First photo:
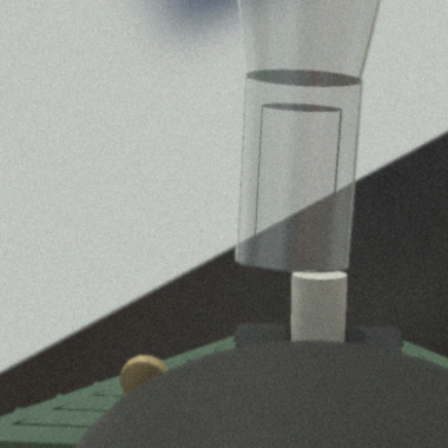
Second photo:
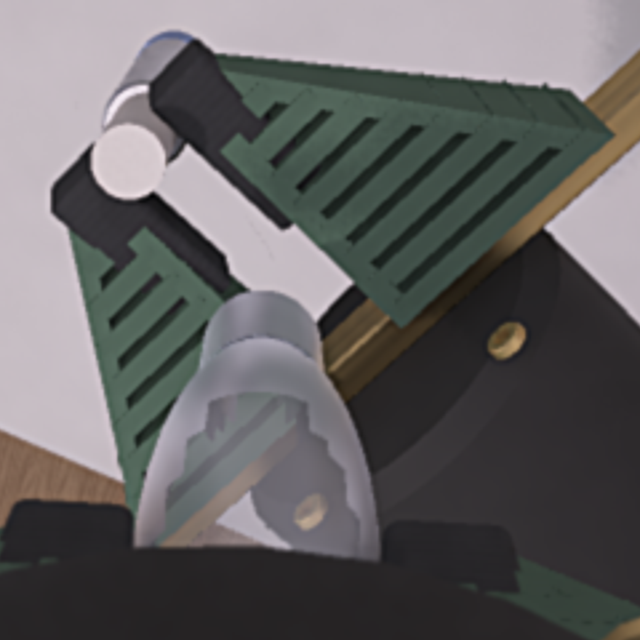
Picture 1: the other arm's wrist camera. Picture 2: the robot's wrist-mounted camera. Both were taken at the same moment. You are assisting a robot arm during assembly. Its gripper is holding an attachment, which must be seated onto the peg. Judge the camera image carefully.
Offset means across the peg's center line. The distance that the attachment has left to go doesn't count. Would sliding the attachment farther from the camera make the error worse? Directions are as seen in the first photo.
No

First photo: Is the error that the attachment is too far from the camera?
No

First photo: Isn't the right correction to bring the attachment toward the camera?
No

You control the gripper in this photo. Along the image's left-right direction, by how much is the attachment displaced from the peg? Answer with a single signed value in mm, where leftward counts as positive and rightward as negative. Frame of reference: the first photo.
+4 mm

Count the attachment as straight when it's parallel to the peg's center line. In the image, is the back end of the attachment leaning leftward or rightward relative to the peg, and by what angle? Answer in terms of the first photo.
Rightward, 3°

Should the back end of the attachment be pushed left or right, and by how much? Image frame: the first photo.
Left, 3°

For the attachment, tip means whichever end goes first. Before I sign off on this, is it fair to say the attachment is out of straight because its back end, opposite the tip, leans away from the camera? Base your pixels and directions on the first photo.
Yes
